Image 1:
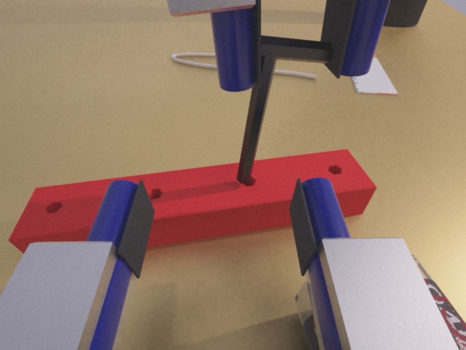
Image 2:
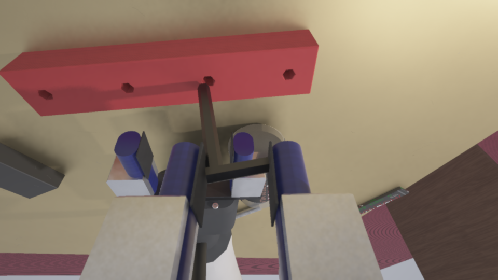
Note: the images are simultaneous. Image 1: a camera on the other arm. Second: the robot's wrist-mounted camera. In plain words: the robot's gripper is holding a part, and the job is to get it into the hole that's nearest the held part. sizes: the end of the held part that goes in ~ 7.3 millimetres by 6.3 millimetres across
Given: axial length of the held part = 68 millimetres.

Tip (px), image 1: [243, 180]
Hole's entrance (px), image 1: [248, 181]
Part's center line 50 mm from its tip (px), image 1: [261, 86]
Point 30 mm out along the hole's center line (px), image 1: [249, 134]
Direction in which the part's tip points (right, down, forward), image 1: [-0.12, 0.73, 0.67]
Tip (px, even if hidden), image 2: [203, 87]
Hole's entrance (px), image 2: [208, 81]
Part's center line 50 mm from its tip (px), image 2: [212, 149]
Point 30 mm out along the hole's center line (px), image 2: [205, 114]
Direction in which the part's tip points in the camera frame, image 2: [-0.21, -0.71, 0.67]
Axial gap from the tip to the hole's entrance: 3 mm
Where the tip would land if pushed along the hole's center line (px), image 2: [203, 84]
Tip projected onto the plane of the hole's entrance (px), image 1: [243, 184]

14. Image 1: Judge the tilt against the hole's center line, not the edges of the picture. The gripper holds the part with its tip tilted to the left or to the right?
The tip is tilted to the left.

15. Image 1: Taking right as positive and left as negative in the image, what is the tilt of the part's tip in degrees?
-8°

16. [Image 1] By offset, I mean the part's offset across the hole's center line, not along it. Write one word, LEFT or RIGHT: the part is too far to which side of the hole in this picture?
LEFT

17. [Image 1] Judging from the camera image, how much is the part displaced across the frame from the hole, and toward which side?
3 mm toward the left

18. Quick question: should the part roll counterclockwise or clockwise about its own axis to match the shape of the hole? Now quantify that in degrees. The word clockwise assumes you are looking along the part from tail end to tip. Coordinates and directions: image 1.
Counterclockwise, 3°

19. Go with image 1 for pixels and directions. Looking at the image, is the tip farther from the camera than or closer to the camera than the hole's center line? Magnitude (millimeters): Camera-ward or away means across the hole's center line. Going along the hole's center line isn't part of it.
Closer, 2 mm

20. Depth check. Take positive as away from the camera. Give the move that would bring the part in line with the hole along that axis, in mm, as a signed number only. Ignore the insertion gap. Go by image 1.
+2

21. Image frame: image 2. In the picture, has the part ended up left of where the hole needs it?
Yes

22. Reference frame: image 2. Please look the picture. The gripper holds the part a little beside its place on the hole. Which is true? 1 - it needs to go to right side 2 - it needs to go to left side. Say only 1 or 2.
1

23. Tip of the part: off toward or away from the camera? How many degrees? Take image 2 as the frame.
Away, 3°

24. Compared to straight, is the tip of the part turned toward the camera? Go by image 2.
No
